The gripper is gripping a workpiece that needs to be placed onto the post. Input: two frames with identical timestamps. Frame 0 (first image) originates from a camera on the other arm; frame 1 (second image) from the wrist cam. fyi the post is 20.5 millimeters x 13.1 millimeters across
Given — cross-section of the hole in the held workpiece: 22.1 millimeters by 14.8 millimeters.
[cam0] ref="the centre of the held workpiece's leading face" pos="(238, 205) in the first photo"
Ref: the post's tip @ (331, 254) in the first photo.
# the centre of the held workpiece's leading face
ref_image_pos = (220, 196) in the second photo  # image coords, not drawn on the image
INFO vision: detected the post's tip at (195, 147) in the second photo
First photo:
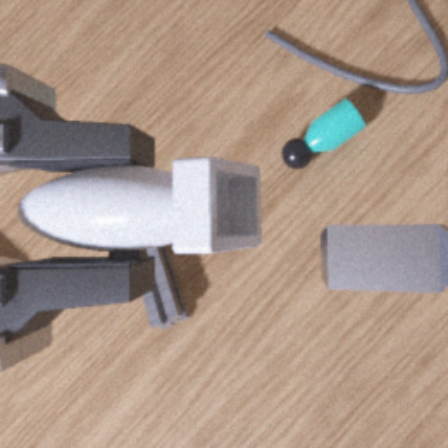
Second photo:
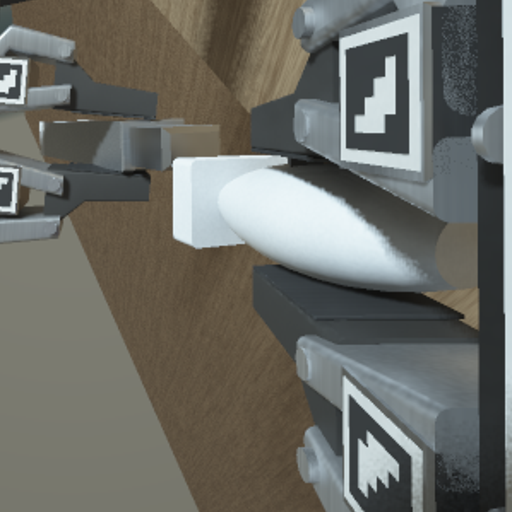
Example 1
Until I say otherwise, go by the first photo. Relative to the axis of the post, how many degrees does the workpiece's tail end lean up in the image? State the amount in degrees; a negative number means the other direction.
0.0
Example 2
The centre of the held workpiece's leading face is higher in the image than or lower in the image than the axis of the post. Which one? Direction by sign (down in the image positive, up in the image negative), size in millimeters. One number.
-11.5
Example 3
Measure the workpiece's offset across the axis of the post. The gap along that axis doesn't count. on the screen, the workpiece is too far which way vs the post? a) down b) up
b
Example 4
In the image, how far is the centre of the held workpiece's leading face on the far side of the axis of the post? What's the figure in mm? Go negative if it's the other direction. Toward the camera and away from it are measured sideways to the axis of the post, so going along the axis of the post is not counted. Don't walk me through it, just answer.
-5.7
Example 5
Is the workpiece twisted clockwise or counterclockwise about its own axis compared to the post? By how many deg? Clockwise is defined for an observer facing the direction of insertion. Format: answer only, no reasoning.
clockwise, 1.3°
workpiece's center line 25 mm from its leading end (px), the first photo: (149, 207)
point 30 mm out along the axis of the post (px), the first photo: (214, 253)
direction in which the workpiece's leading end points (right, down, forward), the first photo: [0.92, -0.05, -0.39]
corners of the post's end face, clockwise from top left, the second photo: (170, 133), (218, 131), (219, 161), (171, 164)
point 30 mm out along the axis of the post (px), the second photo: (261, 152)
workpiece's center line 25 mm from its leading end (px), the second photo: (288, 211)
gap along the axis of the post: 20.6 mm
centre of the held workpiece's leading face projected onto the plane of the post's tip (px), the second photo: (179, 187)
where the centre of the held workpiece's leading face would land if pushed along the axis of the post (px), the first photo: (323, 202)
